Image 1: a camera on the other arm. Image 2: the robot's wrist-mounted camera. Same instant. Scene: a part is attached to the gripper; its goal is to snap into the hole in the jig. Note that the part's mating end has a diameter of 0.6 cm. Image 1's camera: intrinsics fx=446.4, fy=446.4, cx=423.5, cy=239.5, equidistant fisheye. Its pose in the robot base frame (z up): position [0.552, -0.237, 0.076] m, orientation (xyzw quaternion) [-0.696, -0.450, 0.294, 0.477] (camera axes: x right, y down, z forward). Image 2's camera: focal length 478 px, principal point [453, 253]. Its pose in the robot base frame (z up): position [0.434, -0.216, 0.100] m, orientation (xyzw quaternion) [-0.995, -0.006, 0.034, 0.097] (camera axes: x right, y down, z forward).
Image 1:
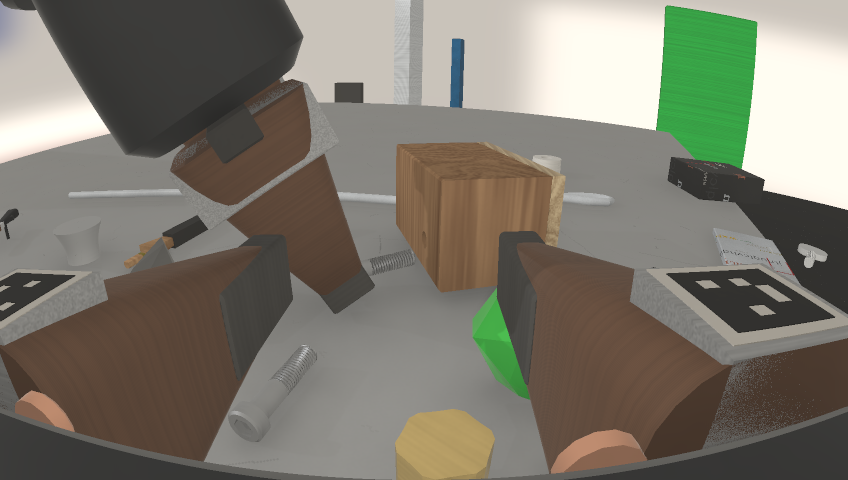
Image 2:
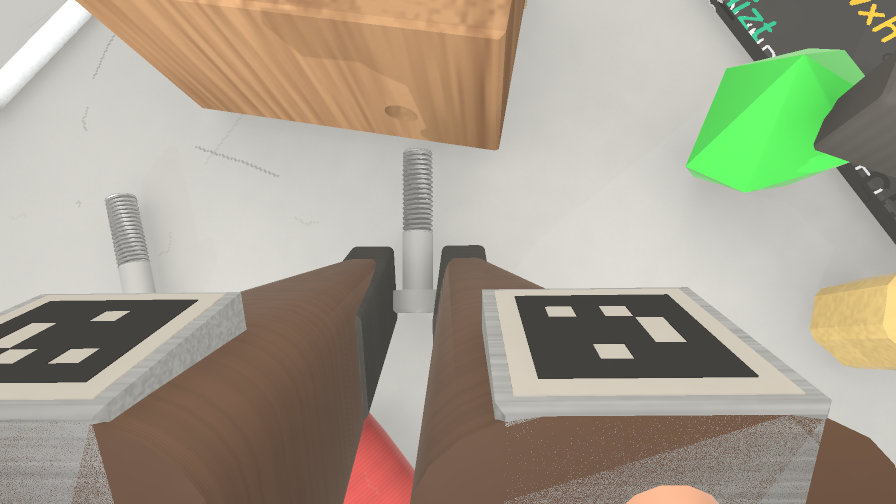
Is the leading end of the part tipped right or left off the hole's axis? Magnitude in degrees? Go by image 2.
11° left
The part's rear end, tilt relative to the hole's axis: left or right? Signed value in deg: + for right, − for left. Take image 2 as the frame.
11
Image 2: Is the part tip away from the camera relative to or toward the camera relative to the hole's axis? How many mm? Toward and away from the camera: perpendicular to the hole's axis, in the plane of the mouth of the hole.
4 mm away
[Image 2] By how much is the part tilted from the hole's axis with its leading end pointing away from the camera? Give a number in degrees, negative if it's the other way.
-1
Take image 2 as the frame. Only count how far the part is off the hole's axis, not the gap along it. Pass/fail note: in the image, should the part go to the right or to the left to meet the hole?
To the left
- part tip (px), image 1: [412, 256]
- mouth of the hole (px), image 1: [424, 239]
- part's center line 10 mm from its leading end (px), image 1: [385, 263]
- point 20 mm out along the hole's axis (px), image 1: [369, 244]
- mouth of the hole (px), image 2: [401, 113]
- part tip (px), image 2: [417, 152]
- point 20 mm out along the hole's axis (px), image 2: [379, 214]
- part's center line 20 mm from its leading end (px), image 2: [417, 253]
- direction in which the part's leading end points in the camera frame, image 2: [-0.01, -0.99, 0.13]
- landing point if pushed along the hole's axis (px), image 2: [422, 127]
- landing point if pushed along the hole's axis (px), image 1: [426, 255]
